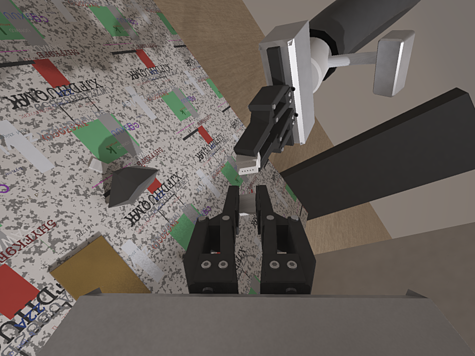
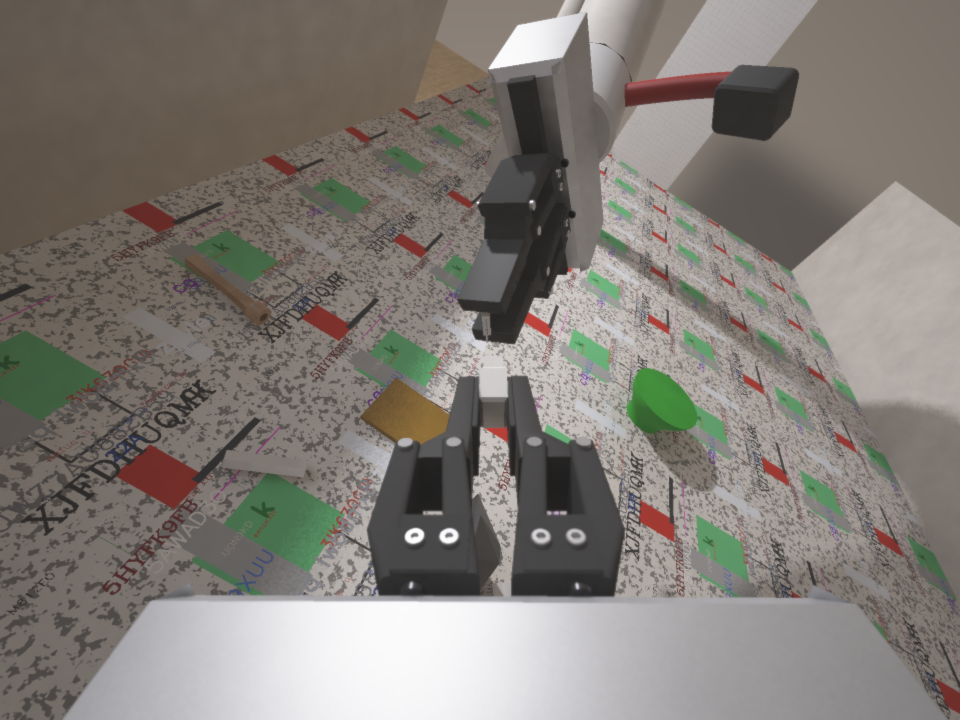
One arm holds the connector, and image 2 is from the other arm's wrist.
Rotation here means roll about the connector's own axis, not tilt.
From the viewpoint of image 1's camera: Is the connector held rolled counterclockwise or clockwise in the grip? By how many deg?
counterclockwise, 12.2°
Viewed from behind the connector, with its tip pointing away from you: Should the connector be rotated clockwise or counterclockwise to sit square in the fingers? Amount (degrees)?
clockwise, 12.2°
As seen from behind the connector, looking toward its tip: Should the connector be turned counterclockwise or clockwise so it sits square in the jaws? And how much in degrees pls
clockwise, 12.2°
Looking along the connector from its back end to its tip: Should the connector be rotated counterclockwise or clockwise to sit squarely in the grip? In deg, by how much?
clockwise, 12.2°
